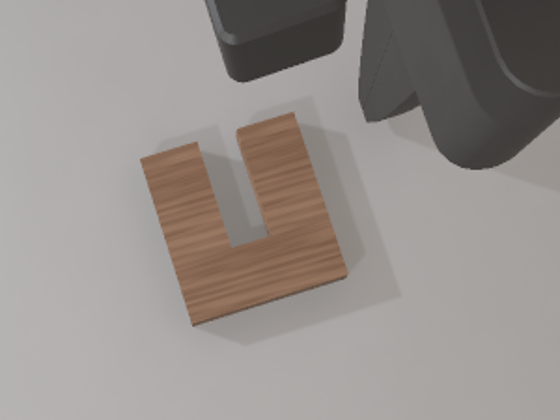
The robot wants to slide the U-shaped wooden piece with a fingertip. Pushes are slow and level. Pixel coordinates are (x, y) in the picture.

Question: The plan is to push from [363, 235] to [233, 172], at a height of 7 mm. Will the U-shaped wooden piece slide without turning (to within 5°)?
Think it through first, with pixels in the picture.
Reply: In the picture, it goes mostly left.
The center of mass is at [244, 225].
The push's line passes above the center of mass.
Pushing left, above the center of mass, turns it counterclockwise.
Answer: No.
